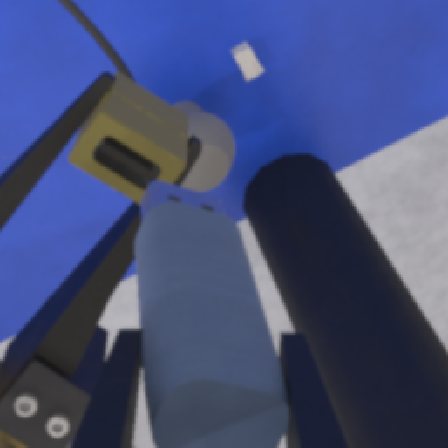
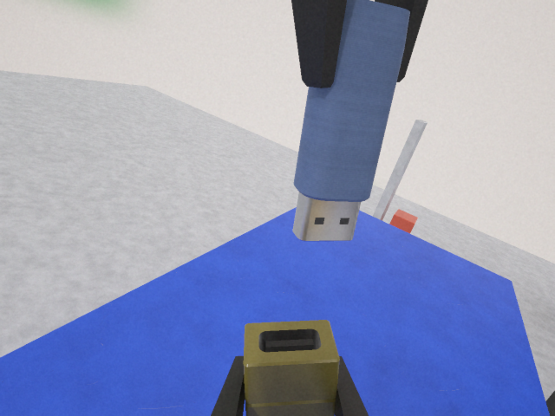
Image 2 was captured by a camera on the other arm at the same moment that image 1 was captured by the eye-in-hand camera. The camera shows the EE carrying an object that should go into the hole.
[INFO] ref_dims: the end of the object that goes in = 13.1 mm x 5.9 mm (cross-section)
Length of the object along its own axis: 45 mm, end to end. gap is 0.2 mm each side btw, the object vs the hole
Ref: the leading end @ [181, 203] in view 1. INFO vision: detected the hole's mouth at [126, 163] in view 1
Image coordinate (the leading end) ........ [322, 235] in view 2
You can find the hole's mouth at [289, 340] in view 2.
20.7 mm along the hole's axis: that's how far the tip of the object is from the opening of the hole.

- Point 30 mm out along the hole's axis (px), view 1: [104, 251]
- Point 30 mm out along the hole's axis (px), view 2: [292, 215]
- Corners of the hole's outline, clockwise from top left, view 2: [258, 331], [317, 328], [322, 349], [259, 352]
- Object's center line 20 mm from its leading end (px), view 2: [339, 146]
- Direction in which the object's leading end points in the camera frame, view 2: [-0.14, 0.93, 0.34]
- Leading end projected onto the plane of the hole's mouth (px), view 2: [318, 311]
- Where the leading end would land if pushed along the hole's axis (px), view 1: [186, 148]
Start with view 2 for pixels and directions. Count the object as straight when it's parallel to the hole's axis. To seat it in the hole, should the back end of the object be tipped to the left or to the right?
left
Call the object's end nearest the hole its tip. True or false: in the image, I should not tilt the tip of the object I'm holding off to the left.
True
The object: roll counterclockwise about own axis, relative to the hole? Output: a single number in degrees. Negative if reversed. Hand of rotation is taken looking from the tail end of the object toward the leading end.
12.5
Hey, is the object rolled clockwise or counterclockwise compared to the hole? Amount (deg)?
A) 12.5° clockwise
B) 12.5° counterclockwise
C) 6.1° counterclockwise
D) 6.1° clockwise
B
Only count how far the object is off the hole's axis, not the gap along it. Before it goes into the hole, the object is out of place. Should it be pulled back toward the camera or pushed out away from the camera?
Pulled back
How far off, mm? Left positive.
-6.3 mm
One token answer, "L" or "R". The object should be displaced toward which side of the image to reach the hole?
L
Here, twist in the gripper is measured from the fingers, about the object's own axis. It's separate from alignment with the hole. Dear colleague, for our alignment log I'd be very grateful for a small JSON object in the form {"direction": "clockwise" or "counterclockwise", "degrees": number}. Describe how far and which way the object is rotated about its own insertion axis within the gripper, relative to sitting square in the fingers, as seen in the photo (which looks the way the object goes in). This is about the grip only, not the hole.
{"direction": "clockwise", "degrees": 20.6}
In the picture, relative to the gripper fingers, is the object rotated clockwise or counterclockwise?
It's rotated clockwise.
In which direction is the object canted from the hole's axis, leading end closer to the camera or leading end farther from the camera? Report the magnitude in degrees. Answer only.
4.1° closer
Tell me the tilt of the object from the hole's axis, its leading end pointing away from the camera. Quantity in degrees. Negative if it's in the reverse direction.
-4.1
